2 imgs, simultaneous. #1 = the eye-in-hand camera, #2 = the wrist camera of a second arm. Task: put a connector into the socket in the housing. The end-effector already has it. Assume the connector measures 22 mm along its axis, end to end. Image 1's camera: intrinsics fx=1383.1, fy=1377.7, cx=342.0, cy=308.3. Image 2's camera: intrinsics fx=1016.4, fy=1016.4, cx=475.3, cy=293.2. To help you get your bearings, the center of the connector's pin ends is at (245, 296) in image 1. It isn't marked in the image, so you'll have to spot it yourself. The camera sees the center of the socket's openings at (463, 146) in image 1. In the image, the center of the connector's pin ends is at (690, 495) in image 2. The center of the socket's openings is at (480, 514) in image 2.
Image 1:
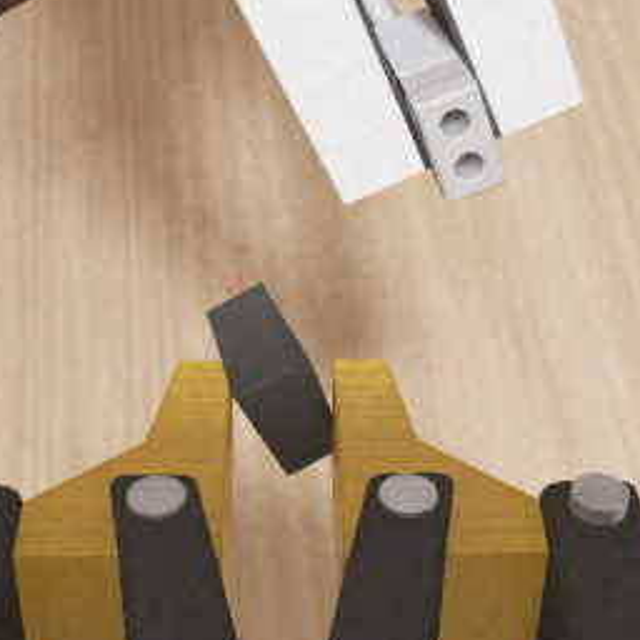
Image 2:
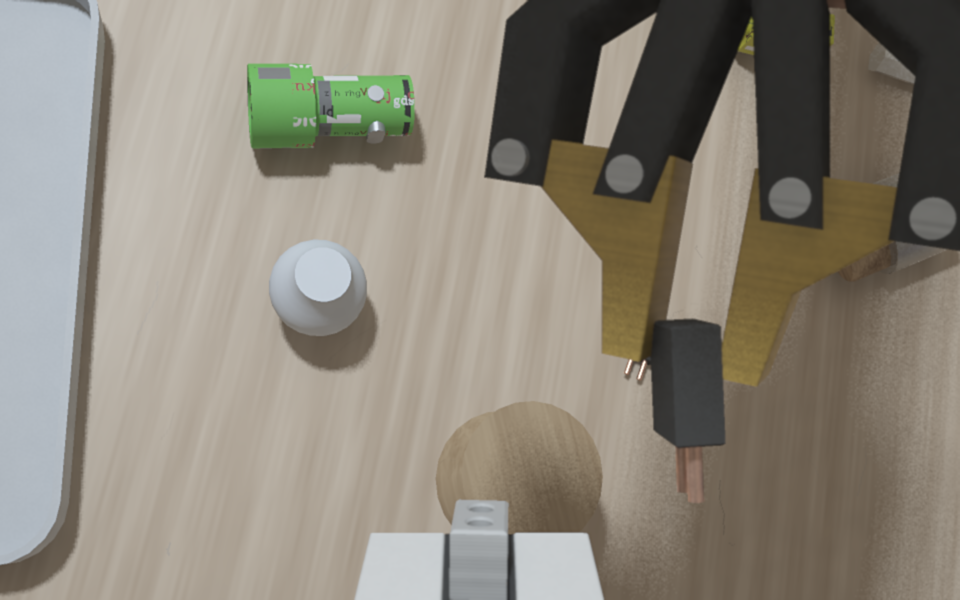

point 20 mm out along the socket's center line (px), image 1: (516, 239)
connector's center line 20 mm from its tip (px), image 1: (286, 411)
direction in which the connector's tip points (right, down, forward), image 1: [-0.25, -0.53, 0.81]
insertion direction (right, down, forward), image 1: [-0.16, -0.51, 0.85]
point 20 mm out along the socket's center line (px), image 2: (483, 350)
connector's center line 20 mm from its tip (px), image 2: (684, 337)
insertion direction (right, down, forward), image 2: [-0.02, 0.99, 0.11]
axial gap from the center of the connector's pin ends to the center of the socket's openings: 0.10 cm
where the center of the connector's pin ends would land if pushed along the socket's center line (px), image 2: (690, 503)
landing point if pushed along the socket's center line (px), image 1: (244, 291)
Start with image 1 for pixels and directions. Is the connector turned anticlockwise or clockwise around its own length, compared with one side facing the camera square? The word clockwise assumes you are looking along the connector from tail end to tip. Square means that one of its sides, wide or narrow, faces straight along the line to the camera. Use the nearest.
anticlockwise
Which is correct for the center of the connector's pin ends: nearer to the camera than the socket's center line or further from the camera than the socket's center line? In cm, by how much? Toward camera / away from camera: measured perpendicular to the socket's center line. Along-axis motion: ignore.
further, 0.70 cm
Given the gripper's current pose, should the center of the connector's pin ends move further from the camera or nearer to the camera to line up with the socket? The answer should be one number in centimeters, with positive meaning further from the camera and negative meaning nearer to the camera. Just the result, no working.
-0.70
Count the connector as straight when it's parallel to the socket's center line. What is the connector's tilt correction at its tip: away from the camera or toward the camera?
The tip needs 4° away from the camera.
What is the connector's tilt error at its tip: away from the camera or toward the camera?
The tip is off by 4° toward the camera.
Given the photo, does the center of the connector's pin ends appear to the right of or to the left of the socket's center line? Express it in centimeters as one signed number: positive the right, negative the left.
-2.60
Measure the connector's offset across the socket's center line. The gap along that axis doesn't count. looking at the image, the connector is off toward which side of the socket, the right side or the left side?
the left side
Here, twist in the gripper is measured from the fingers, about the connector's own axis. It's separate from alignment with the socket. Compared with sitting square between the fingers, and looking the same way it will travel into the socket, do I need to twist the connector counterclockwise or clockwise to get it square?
clockwise
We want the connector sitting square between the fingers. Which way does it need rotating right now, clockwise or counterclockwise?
It needs rotating clockwise, by 26°.
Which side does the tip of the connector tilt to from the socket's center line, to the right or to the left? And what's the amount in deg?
left, 4°
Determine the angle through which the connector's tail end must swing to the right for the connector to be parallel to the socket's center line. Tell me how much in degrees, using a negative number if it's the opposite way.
-4
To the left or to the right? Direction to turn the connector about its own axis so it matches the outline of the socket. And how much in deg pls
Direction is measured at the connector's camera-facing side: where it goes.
right, 6°
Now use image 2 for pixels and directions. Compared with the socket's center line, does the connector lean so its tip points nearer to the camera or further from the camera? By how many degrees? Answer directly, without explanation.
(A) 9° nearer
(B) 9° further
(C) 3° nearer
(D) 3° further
C
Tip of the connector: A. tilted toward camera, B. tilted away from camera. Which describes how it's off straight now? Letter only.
A
